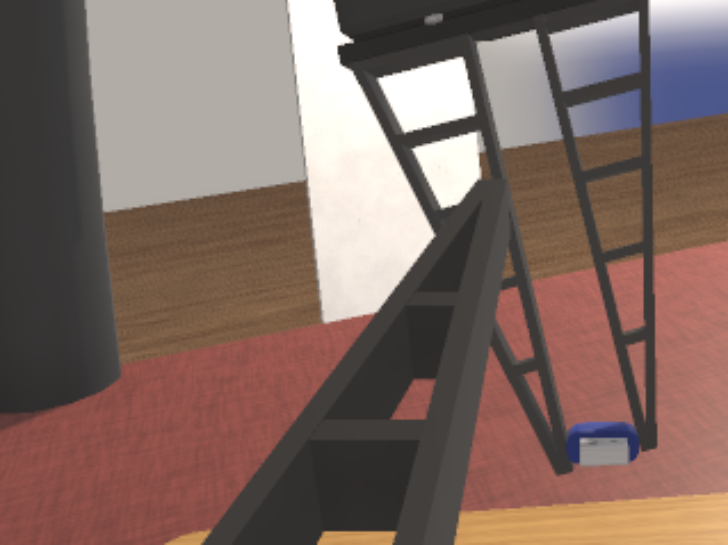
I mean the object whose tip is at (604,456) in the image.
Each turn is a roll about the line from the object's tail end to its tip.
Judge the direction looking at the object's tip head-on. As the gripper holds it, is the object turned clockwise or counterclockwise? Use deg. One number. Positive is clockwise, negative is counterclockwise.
13.9
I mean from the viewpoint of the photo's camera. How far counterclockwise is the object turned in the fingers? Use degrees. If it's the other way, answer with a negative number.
-13.9
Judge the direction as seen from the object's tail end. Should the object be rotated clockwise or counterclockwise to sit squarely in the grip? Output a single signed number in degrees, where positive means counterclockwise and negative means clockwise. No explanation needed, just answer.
-13.9
